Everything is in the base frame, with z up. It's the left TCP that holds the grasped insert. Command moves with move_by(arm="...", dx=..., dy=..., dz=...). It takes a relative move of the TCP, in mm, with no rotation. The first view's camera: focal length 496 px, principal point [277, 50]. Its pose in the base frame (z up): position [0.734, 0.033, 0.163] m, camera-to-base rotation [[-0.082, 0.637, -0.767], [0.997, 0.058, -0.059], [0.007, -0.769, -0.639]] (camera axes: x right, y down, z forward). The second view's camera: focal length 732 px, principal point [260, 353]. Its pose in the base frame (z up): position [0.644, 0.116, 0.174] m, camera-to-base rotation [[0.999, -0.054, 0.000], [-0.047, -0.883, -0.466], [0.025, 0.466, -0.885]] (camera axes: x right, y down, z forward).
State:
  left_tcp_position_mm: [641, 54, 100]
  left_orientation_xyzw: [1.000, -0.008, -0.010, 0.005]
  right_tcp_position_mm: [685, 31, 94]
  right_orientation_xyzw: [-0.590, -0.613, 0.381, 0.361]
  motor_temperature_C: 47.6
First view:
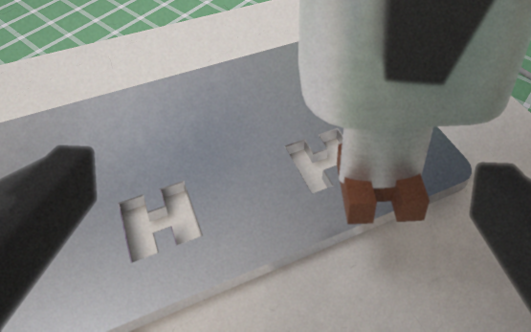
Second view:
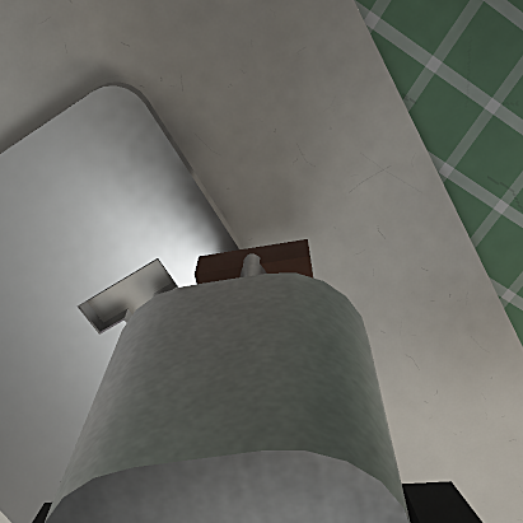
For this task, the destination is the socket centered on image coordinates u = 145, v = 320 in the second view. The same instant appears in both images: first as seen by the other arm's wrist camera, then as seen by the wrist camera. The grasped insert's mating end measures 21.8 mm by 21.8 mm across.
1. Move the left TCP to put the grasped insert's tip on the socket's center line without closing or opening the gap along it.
move_by(arm="left", dx=-28, dy=-14, dz=0)

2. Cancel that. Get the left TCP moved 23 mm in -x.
move_by(arm="left", dx=-23, dy=0, dz=0)
